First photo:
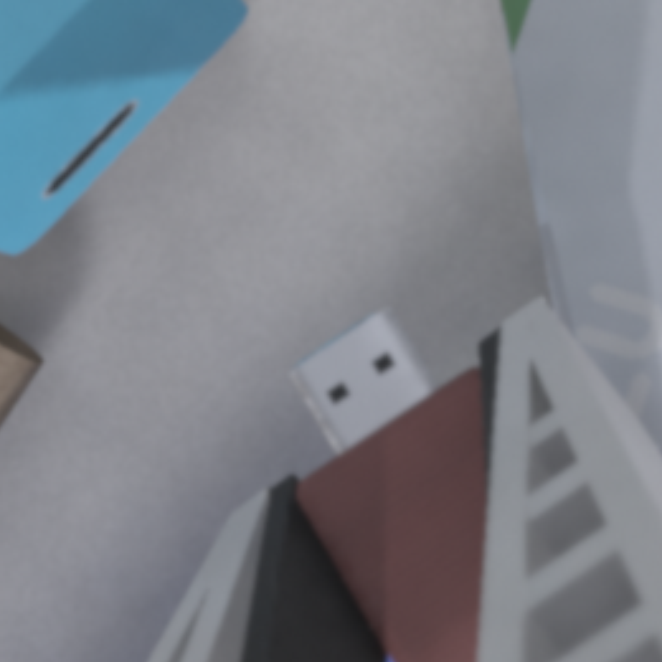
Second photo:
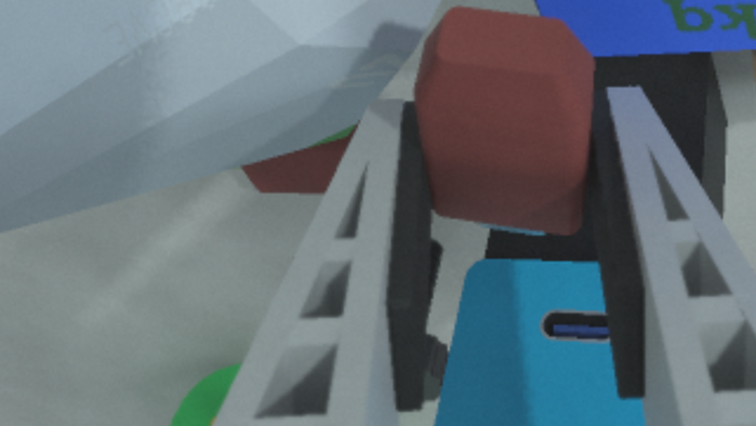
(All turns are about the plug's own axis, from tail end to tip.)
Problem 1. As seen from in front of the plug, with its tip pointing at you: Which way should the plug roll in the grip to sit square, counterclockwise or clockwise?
Clockwise
